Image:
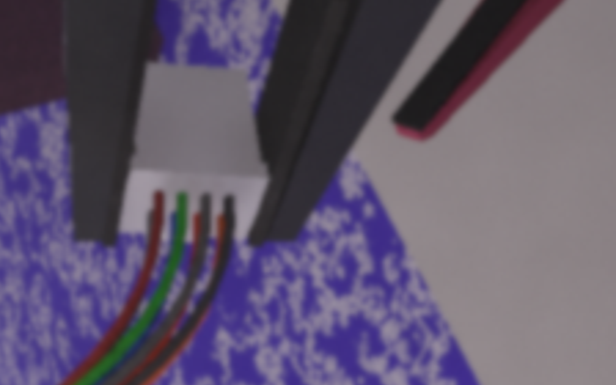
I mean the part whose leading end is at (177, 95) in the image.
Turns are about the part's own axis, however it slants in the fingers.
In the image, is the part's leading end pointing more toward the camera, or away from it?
away
